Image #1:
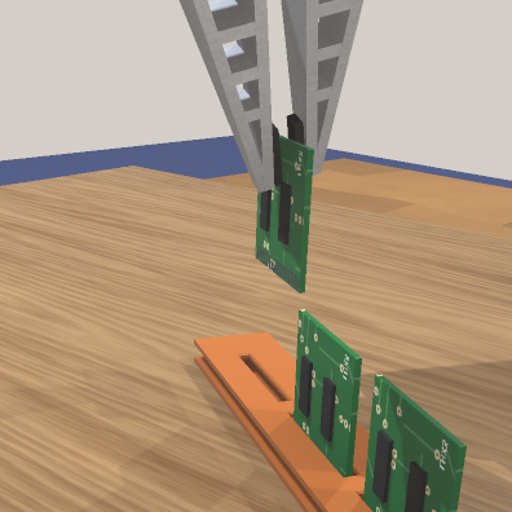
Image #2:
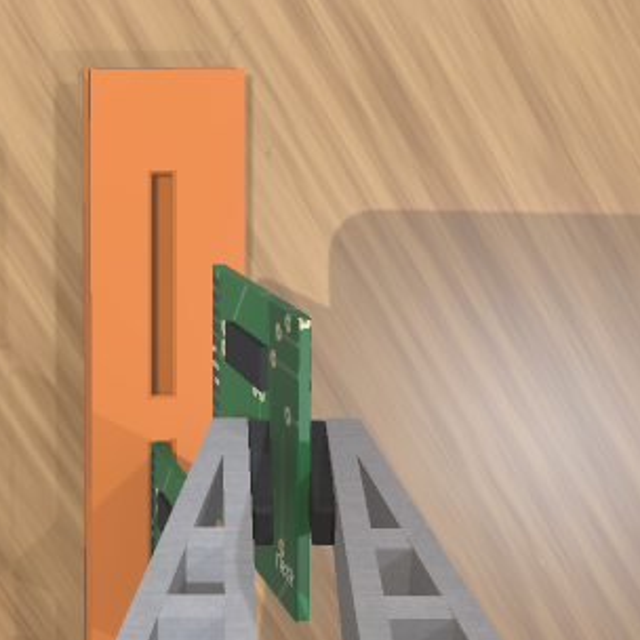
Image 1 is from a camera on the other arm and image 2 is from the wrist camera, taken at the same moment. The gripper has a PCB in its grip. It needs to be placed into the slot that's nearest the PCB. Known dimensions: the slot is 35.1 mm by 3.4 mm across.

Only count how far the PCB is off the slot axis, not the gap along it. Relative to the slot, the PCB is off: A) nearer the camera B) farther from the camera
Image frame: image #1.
A
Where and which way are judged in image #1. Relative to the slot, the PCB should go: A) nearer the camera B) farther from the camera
B
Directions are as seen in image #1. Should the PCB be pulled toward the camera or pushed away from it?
pushed
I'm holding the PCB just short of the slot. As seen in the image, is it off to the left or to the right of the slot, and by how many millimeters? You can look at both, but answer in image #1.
To the right, 3 mm
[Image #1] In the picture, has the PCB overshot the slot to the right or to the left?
It has overshot to the right.
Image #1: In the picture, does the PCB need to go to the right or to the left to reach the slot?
It needs to go to the left.
